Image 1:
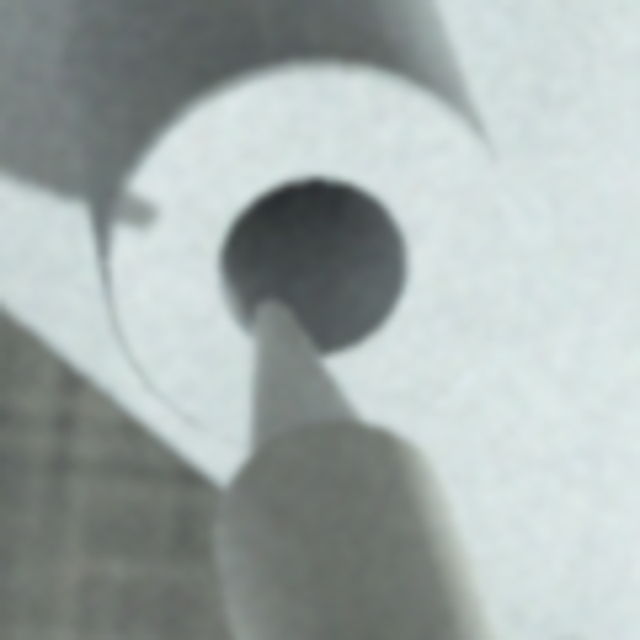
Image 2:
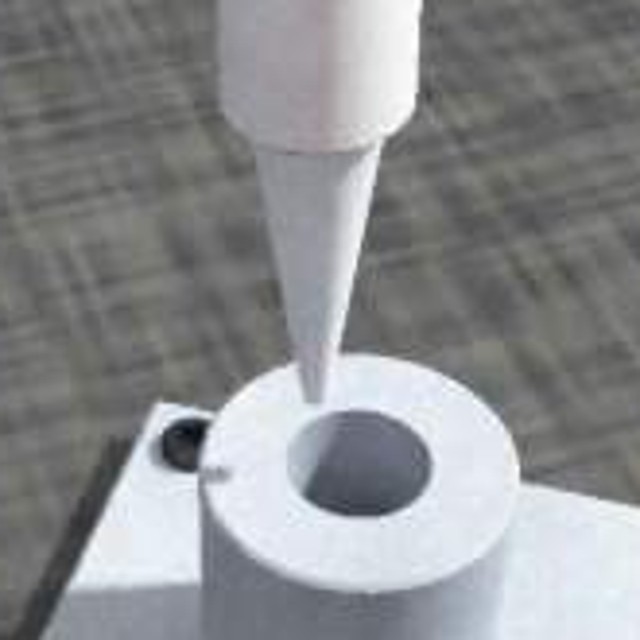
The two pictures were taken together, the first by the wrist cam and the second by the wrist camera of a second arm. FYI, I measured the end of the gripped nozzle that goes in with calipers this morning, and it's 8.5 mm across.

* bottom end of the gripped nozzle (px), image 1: (271, 315)
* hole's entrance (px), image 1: (313, 269)
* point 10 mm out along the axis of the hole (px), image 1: (338, 355)
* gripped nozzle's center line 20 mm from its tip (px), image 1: (321, 489)
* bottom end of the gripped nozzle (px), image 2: (315, 397)
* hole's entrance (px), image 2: (358, 462)
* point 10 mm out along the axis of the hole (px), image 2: (364, 361)
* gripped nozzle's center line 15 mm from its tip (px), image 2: (316, 223)
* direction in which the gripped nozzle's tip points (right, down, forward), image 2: [0.04, 0.75, 0.66]
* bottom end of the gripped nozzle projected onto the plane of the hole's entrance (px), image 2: (312, 468)
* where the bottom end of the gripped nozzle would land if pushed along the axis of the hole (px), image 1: (255, 254)
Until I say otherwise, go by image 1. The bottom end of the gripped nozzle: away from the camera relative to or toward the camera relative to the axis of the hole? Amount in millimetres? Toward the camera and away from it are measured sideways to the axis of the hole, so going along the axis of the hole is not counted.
1.7 mm toward
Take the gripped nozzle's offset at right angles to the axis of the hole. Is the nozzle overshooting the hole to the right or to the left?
left
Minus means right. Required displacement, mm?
-2.8 mm
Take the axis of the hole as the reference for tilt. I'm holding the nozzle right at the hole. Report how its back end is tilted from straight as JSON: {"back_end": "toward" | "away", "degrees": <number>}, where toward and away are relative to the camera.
{"back_end": "toward", "degrees": 2}
